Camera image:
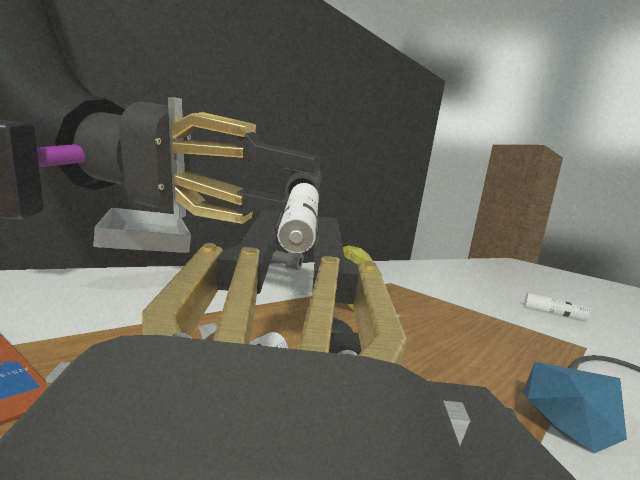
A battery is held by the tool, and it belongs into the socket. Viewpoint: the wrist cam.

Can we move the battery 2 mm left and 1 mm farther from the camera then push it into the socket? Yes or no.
Yes. It's already straight, so go ahead.
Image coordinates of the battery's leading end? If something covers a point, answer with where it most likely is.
(304, 196)
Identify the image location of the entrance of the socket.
(302, 192)
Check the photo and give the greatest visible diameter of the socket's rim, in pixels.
28
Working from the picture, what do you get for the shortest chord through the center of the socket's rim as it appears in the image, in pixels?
27
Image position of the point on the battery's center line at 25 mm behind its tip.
(301, 209)
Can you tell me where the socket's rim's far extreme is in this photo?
(299, 205)
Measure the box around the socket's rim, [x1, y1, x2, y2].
[288, 178, 315, 205]
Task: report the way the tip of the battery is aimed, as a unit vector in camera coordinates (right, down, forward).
[0.02, -0.40, 0.92]
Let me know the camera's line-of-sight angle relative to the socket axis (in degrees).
16
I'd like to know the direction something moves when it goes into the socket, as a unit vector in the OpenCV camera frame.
[0.02, -0.40, 0.92]
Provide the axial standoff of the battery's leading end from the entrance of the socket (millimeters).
12
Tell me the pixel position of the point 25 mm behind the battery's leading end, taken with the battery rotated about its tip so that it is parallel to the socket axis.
(301, 209)
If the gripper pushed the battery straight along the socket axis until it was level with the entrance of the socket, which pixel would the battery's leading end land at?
(305, 191)
